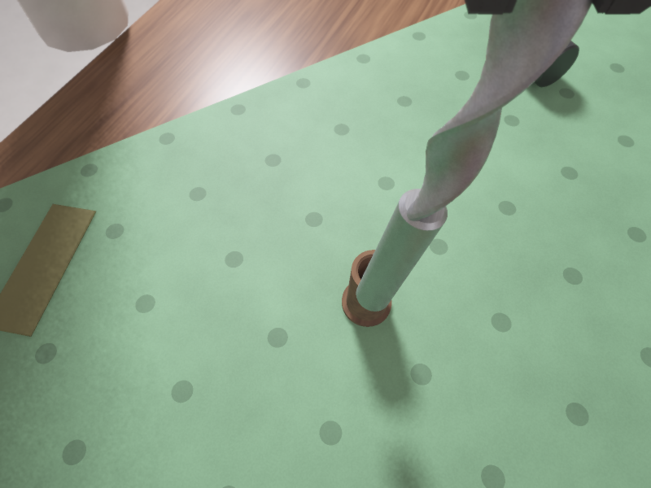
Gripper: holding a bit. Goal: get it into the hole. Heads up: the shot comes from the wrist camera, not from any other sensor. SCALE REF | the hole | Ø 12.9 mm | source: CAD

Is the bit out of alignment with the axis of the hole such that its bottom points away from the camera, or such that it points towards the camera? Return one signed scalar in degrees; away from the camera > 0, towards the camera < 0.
-3

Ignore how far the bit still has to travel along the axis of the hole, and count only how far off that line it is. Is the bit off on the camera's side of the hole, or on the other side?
the camera's side

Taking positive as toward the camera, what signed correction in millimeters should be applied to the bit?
-14.4 mm

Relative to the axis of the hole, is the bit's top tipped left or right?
right

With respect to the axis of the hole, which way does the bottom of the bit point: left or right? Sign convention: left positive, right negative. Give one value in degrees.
6
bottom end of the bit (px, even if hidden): [372, 296]
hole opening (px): [375, 270]
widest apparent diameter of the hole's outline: 34 px
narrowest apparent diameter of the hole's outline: 30 px
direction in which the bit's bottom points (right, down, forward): [-0.11, 0.49, 0.86]
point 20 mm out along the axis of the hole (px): [382, 245]
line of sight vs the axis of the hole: 26 deg
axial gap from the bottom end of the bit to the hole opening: 9.4 mm
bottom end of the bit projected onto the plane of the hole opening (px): [369, 306]
